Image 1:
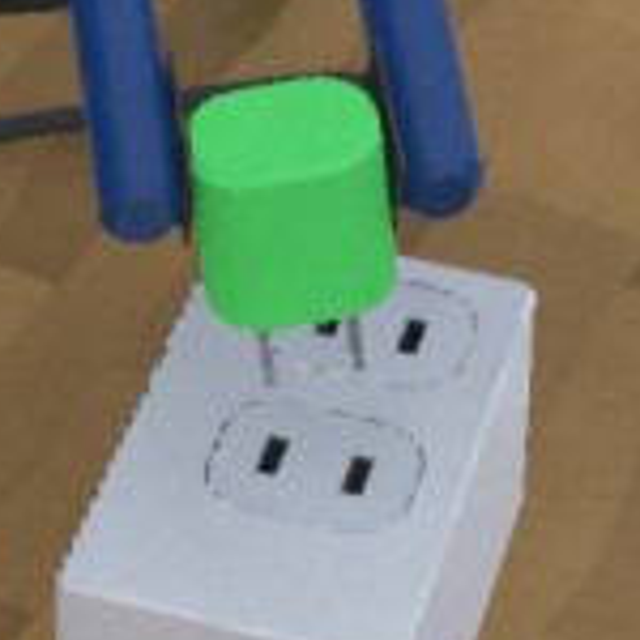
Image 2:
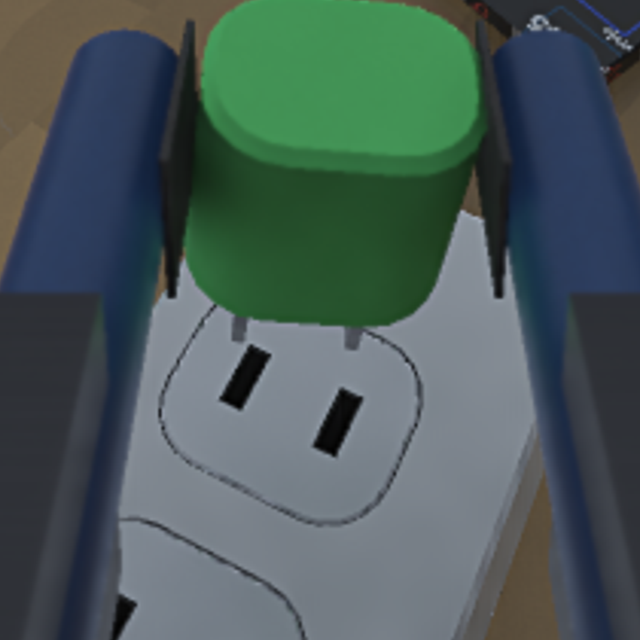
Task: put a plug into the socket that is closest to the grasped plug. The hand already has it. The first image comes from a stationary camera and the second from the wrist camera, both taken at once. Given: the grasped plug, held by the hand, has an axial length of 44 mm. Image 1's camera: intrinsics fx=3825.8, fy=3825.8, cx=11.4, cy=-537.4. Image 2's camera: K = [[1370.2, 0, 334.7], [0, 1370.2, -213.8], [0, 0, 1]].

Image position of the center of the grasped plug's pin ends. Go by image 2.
[294, 321]
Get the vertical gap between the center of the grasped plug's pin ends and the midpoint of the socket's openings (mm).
18.7 mm
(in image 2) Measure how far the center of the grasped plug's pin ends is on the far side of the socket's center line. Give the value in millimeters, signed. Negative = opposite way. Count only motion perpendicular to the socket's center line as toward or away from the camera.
-0.1
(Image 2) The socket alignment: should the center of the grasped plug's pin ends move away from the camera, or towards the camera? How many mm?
Away, 0.1 mm
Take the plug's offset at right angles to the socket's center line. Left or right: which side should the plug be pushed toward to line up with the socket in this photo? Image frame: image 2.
left
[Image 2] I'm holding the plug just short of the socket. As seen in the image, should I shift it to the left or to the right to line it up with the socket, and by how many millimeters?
To the left, 0.8 mm
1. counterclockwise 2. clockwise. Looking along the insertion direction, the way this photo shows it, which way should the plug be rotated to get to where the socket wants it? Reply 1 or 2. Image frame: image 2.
2
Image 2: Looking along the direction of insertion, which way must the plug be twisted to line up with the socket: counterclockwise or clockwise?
clockwise
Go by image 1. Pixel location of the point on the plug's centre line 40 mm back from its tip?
[282, 149]
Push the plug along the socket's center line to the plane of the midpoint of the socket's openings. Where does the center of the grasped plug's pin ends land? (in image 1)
[309, 465]
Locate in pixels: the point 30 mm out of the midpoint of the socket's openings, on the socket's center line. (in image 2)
[285, 267]
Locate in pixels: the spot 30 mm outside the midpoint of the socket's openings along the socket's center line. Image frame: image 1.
[319, 303]
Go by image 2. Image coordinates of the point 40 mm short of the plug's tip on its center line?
[342, 99]
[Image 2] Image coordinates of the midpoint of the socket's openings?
[291, 399]
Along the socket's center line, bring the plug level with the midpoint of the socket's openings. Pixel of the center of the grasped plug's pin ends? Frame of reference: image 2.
[297, 399]
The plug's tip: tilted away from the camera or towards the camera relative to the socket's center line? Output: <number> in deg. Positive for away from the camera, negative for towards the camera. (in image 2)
-1
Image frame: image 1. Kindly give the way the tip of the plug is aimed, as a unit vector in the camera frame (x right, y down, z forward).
[0.14, 0.86, 0.50]
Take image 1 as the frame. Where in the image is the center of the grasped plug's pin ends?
[312, 365]
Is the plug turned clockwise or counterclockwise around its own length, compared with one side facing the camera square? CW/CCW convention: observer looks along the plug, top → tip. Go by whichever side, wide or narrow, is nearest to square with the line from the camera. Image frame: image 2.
Counterclockwise
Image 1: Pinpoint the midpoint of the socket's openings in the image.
[314, 465]
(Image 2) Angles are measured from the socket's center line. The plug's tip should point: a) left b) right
b
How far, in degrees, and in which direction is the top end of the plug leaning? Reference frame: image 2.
8° to the right
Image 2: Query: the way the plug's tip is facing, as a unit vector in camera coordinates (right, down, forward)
[-0.13, 0.77, 0.62]
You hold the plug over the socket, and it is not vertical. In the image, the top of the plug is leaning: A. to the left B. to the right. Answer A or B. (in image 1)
A
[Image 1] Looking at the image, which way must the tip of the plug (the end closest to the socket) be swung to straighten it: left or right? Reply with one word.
left
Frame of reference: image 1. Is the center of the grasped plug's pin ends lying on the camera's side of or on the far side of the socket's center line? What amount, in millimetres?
Camera's side, 0.1 mm
